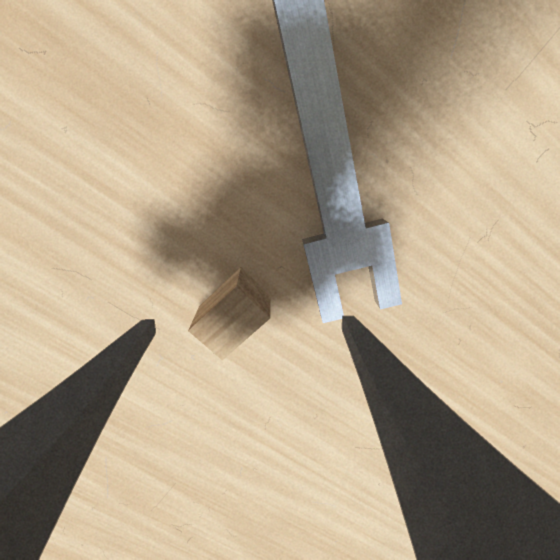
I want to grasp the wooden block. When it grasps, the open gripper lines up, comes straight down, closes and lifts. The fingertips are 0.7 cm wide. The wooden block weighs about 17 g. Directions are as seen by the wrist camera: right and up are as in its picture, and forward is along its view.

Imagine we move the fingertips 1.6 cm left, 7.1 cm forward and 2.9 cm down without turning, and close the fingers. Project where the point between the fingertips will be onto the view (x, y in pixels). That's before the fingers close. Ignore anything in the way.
[230, 358]

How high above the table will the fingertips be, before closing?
1.4 cm

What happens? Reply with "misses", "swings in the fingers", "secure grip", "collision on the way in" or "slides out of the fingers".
misses
